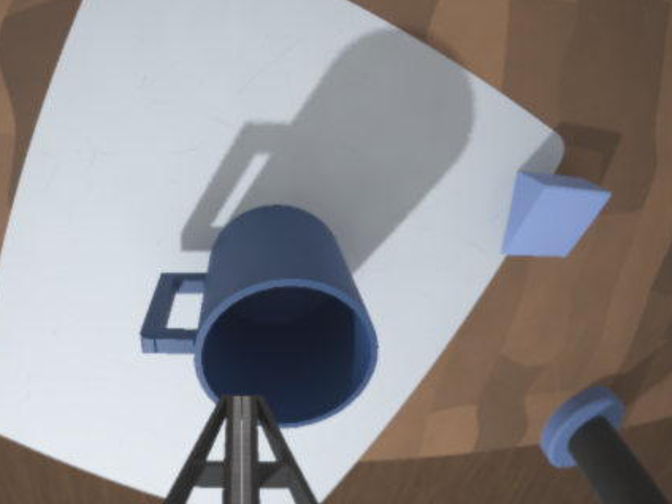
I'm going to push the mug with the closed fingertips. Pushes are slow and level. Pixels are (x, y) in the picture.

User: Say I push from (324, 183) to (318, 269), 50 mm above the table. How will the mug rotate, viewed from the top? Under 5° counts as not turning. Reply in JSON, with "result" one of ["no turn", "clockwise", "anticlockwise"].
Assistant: {"result": "clockwise"}
